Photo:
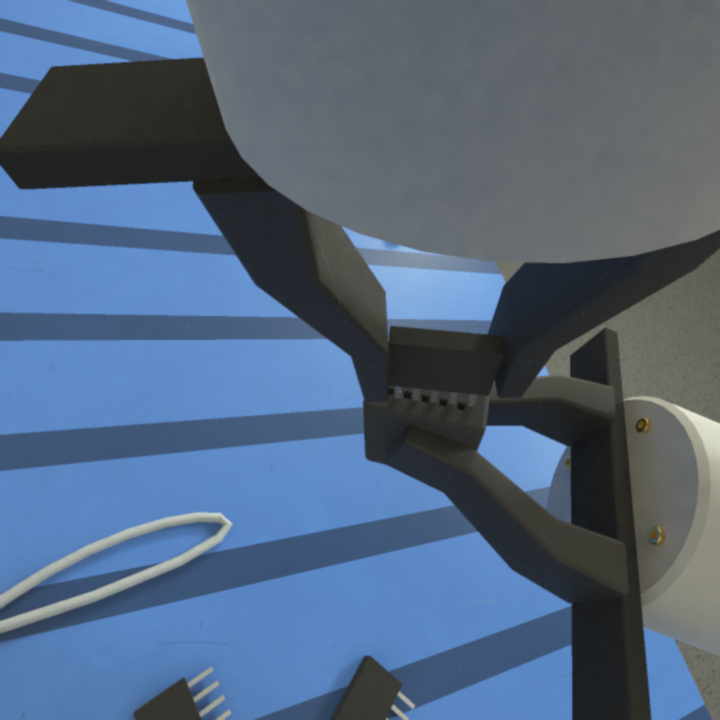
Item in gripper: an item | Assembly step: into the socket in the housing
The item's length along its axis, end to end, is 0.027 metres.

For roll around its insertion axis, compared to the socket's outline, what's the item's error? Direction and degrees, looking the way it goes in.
Counterclockwise 7°
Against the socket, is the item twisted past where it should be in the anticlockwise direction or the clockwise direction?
anticlockwise
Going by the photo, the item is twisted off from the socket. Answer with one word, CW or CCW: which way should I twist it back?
CW
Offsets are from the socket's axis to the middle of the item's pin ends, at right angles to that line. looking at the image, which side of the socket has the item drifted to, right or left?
right
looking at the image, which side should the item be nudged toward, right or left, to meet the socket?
left
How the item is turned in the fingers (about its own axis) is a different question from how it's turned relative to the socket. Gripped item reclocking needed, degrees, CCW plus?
+8°
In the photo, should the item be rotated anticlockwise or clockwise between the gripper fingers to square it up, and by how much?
It should be rotated 8° anticlockwise between the fingers.
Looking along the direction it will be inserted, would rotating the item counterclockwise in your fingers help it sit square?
Yes
